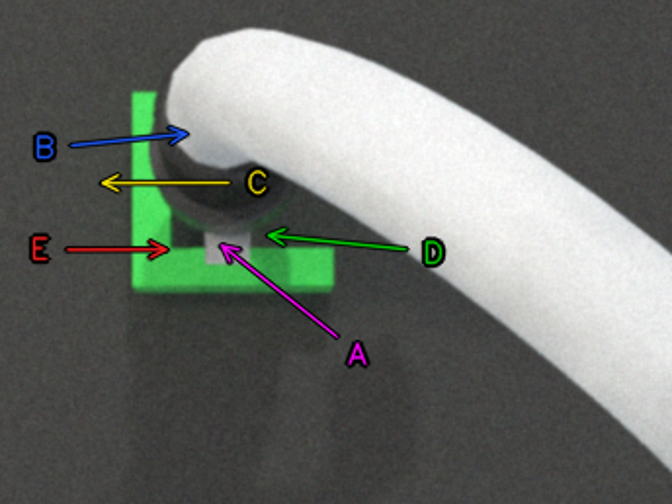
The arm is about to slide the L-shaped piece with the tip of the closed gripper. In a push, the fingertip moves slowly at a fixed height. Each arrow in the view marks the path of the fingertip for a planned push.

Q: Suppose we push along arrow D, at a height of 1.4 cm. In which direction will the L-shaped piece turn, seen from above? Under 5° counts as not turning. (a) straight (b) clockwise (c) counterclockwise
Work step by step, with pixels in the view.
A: The push goes from [406, 249] to [268, 235].
In the view, it goes mostly left.
The center of mass is at [197, 229].
The push's line passes through the center of mass.
Pushing left, through the center of mass, slides it with almost no turn.
Answer: a
